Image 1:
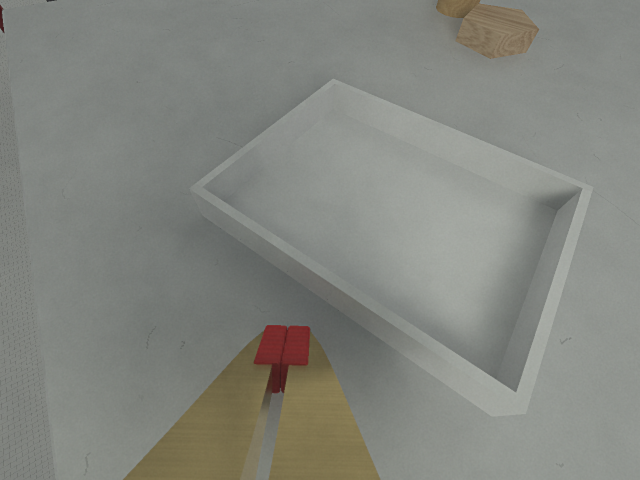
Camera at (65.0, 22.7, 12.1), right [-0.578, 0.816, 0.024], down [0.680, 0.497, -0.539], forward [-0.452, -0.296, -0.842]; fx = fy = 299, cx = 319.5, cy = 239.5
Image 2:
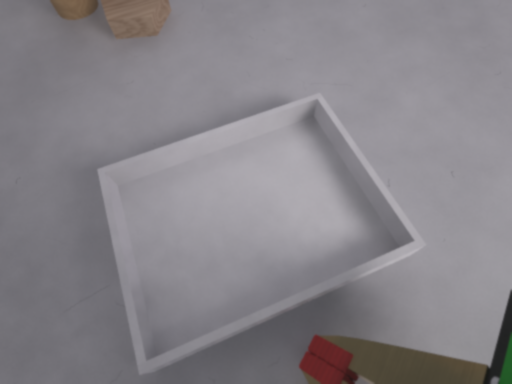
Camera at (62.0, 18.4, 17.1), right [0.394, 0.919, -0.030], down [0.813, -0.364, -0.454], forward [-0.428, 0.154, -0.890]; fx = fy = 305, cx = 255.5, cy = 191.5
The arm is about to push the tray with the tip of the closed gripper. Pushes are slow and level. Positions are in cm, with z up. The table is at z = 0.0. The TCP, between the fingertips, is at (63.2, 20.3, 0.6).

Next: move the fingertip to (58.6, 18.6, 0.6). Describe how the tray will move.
It slides, and turns clockwise by about 10° (seen from above).

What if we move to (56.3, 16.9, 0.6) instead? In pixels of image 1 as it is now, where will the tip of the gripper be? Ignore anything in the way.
(320, 188)
